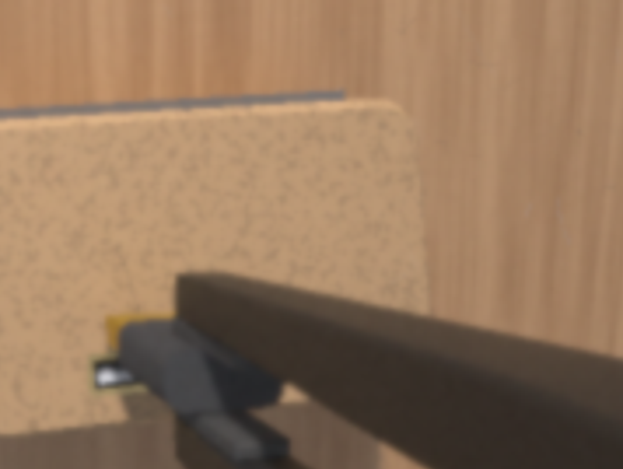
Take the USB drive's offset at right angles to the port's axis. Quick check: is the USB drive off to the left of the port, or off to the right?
It's off to the right.
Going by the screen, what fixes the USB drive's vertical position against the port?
Bring it lower
